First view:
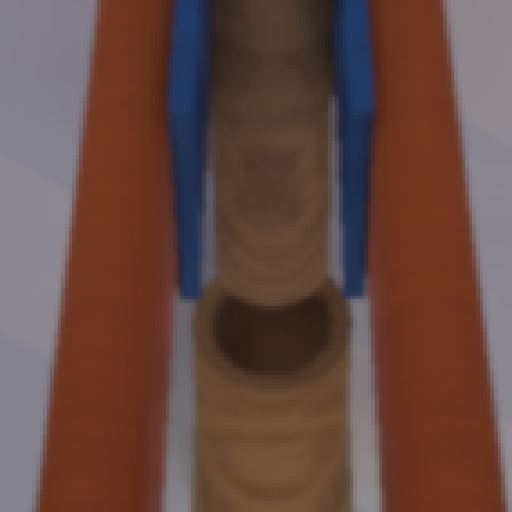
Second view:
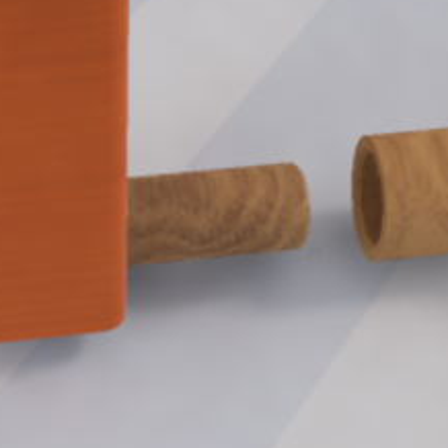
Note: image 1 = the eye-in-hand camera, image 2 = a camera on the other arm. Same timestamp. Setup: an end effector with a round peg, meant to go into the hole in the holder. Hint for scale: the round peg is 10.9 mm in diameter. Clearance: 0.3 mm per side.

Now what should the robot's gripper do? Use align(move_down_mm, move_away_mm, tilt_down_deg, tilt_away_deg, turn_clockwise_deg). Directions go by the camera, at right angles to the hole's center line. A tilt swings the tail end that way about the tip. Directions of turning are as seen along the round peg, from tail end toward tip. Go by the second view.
align(0.0, 0.0, 0, 0, 0)
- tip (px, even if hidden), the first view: (272, 263)
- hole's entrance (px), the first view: (272, 321)
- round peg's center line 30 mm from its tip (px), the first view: (271, 33)
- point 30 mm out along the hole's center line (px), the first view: (271, 104)
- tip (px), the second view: (301, 205)
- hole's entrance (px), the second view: (368, 198)
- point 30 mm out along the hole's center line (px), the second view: (132, 221)
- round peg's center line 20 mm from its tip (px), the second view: (143, 220)
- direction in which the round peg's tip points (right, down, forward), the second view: [0.99, -0.11, 0.10]
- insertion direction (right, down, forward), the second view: [0.99, -0.11, 0.10]
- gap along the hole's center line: 8.6 mm
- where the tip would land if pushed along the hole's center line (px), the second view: (368, 198)
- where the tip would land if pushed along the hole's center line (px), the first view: (272, 321)

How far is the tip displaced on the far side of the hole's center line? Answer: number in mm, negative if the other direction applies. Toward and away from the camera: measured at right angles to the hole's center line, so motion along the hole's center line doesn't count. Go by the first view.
0.0

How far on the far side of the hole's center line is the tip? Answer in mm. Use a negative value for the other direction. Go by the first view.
0.0

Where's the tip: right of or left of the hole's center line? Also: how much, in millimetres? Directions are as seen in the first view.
0.0 mm

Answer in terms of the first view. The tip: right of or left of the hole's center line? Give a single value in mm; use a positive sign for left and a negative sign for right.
0.0
